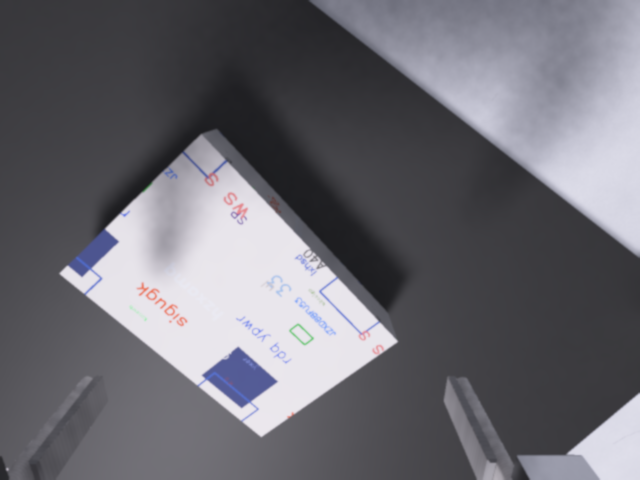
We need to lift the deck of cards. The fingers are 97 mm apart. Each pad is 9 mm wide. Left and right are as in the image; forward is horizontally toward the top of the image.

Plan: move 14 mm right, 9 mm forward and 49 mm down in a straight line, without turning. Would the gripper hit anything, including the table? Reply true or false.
true
